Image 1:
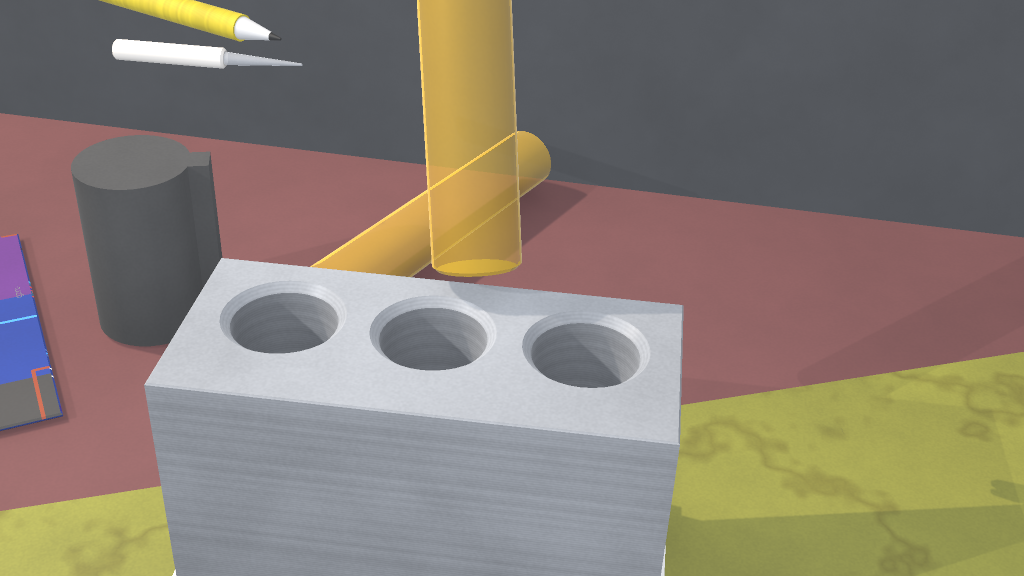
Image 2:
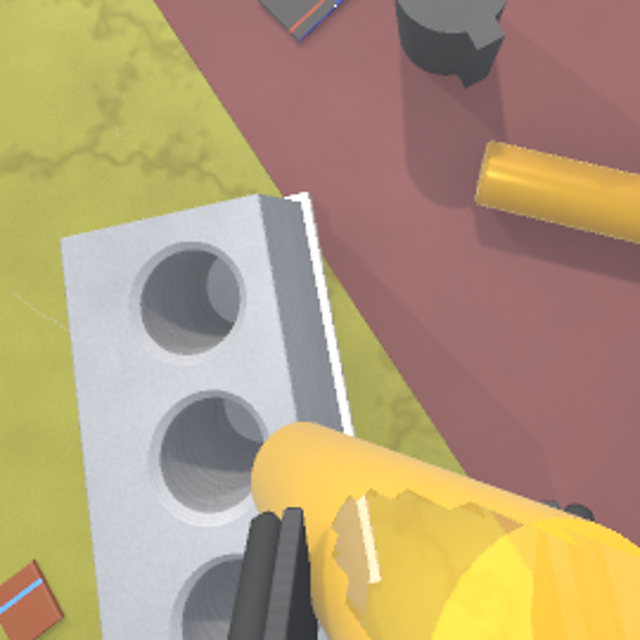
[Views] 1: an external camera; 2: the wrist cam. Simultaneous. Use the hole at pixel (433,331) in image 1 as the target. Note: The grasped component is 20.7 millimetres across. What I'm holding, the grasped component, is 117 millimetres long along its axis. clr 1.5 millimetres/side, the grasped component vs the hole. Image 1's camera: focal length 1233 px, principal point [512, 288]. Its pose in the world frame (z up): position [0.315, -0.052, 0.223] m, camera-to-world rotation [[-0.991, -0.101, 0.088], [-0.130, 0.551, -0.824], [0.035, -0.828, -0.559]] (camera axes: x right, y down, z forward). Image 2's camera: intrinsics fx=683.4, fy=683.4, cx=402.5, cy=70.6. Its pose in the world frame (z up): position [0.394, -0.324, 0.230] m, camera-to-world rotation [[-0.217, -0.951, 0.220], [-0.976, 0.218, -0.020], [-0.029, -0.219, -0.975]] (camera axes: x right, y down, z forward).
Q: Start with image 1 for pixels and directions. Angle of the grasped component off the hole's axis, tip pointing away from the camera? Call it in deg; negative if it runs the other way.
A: -21
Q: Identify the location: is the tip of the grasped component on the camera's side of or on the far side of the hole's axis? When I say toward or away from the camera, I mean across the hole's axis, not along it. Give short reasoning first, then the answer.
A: Image 1: tip at [477, 267], hole at [433, 331]
Image 2: tip at [299, 475], hole at [209, 457]
Let g be the gap along the axis, d the offset away from image 1's camera, and s the offset to the right in image 1
s ≈ 9.6 mm
In image 1 it looks 14.6 mm out along the axis: 0.81 g + 0.59 d - 0.01 s = 14.6
In image 2 it looks -10.2 mm out along the axis: 0.39 g - 0.84 d + 0.39 s = -10.2
Solving: g = 4.5 mm, d = 18.7 mm
Answer: Far side
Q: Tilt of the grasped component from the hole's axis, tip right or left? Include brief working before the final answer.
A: Tip at [477, 267]
50 mm back along its center line: [466, 45]
If it were straight, that would be at [481, 65]
The difference has a component of 14.5 px left
At about 4.69 px/mm, that's 14.5 / 4.69 = 3.1 mm
Its rear end leans asin(3.1 / 50) = 4° that way, so its tip points right
Answer: Right
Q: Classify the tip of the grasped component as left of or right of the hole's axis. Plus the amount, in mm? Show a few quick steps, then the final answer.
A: Tip at [477, 267], hole at [433, 331]
Gap along the axis ≈ 4.5 mm
Pushed straight in, it lands at [476, 284]
Its miss has a component of 42.9 px right
Scale that way ≈ 4.45 px/mm
Offset = 42.9 / 4.45 = 9.6 mm
Answer: Right, 9.6 mm
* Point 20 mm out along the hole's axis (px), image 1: [433, 254]
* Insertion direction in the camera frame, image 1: [-0.03, 0.83, 0.56]
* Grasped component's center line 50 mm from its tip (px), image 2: [349, 517]
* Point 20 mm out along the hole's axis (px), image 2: [178, 491]
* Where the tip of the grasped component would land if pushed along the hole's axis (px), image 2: [303, 468]
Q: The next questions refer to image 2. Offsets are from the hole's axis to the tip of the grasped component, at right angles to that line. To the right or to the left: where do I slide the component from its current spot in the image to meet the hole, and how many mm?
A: To the left, 21.0 mm
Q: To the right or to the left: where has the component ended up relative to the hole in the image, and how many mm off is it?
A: To the right, 21.0 mm
